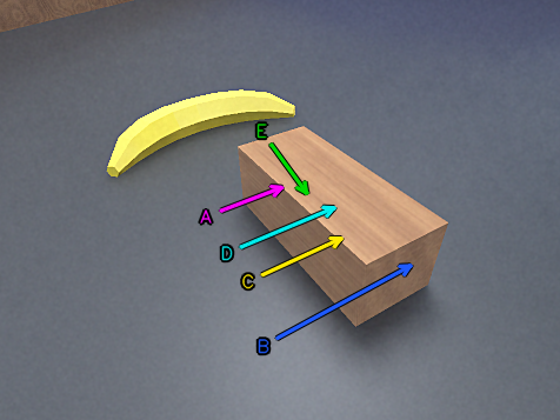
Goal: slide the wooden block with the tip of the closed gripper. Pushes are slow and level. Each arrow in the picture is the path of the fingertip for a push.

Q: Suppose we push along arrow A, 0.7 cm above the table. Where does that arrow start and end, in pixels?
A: From (221, 210) to (281, 187)

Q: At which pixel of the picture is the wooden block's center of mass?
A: (325, 210)

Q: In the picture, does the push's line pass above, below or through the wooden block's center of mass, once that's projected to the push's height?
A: Above it

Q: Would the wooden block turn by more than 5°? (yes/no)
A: yes
